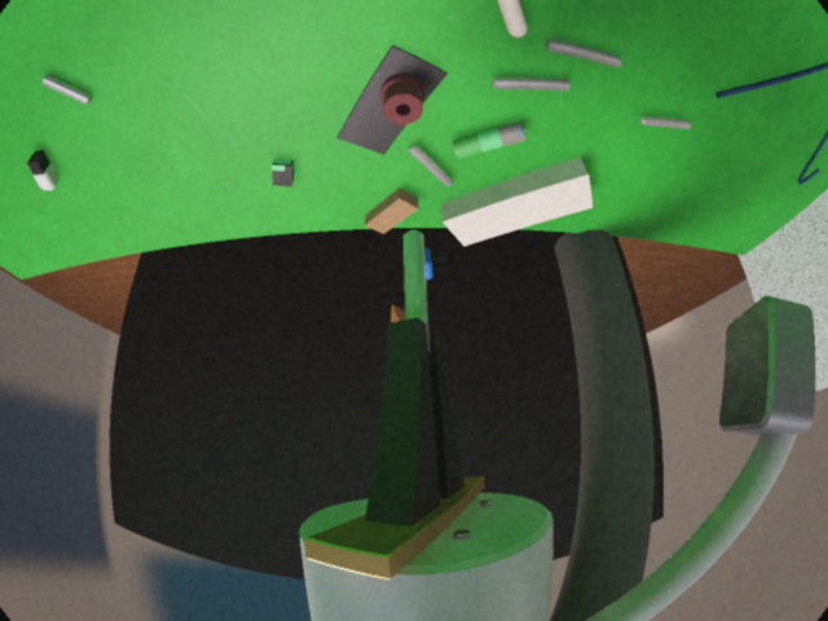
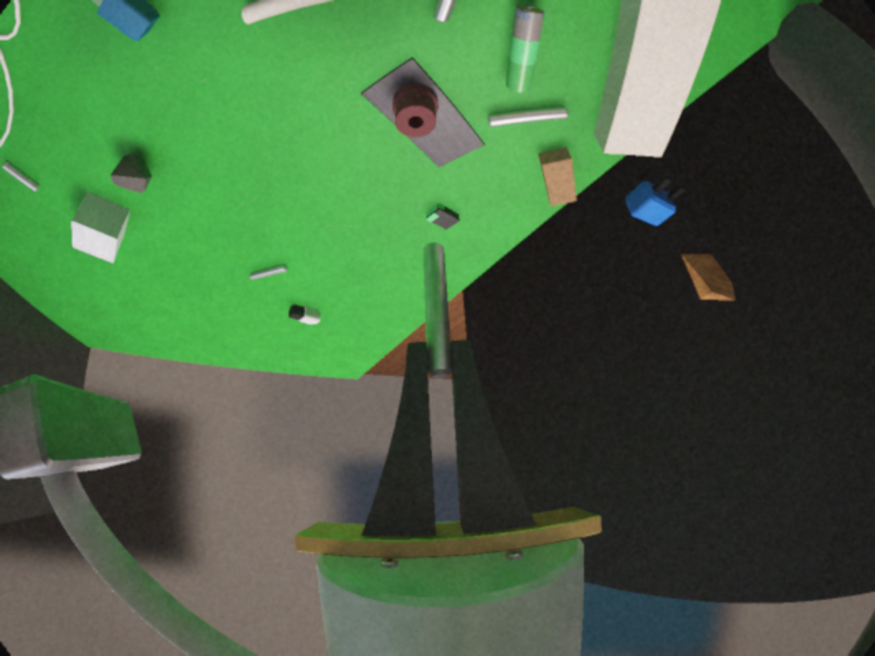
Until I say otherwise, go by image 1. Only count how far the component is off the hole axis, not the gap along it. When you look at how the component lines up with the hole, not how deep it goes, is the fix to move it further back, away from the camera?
No
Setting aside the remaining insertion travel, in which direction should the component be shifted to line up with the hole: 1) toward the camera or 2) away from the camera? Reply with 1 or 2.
1
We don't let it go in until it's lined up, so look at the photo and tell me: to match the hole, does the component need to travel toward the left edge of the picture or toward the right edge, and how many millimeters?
Toward the left edge, 1.8 mm
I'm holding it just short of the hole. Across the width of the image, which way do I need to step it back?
To the left.
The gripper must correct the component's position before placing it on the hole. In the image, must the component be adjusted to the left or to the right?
To the left
